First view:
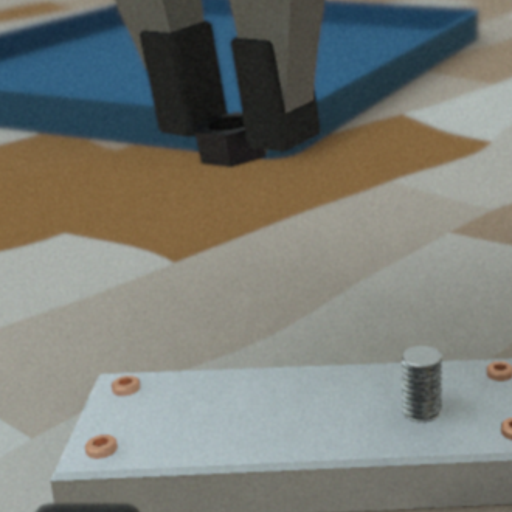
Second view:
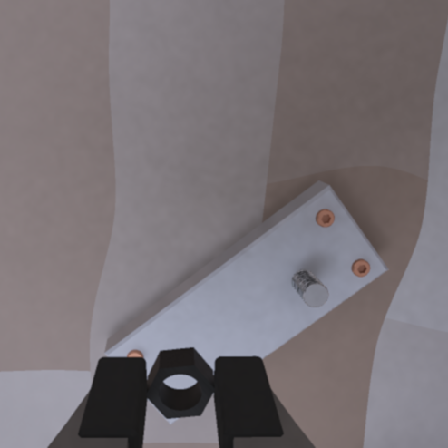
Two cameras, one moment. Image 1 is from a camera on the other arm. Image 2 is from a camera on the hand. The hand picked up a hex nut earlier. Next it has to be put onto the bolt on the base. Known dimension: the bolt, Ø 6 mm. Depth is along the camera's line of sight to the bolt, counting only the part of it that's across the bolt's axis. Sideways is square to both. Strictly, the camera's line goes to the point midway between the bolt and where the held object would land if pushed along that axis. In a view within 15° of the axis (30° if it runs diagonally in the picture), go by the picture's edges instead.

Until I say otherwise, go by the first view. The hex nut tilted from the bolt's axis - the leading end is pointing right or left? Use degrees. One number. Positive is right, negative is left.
+5.3
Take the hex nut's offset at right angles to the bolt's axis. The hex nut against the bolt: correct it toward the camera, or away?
toward the camera
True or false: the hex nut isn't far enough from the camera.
False
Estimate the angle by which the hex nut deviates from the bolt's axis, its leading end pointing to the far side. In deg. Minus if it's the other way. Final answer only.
+2.0
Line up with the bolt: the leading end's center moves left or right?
Right
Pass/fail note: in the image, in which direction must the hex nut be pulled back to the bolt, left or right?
Right
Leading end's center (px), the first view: (235, 155)
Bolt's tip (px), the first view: (421, 355)
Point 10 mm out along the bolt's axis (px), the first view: (421, 292)
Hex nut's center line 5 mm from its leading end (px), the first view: (230, 123)
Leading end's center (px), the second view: (180, 372)
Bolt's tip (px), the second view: (316, 295)
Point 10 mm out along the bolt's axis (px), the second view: (333, 315)
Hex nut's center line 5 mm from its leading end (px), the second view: (180, 392)
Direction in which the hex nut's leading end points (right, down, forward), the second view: [0.00, -0.31, 0.95]
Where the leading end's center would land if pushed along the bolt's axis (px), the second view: (174, 308)
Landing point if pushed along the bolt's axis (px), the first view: (246, 306)
